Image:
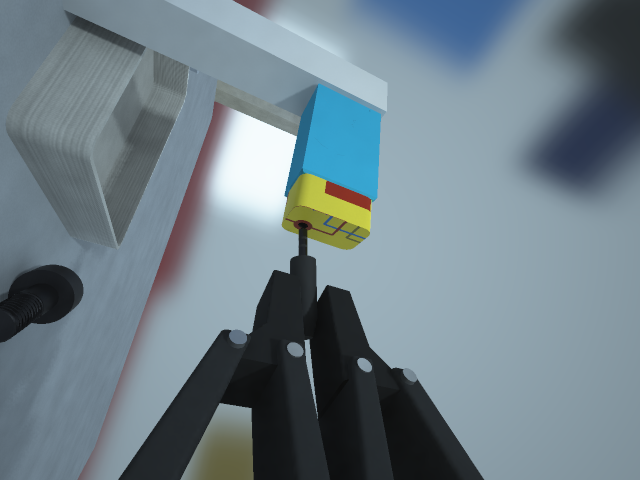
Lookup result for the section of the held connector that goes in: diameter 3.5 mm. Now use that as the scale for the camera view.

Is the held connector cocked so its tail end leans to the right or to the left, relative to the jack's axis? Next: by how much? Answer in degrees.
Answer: 9 degrees right
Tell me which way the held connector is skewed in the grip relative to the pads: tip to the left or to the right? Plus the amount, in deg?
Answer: 9 degrees left
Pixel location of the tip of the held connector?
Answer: [303, 229]
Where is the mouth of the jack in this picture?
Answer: [302, 225]
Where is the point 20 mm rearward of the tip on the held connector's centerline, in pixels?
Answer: [303, 275]
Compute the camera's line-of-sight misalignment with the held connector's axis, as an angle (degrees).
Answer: 61
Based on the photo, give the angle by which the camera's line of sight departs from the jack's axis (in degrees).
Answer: 58
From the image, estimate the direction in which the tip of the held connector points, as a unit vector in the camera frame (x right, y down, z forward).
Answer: [-0.03, -0.89, 0.46]
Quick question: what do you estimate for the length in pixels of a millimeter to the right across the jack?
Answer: 2.4
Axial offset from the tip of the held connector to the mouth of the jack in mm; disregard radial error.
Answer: 1.8 mm
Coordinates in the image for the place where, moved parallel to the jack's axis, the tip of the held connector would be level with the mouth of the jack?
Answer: [303, 225]
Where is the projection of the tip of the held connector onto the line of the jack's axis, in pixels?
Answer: [302, 229]
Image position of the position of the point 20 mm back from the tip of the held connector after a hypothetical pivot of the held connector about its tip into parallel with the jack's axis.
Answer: [295, 273]
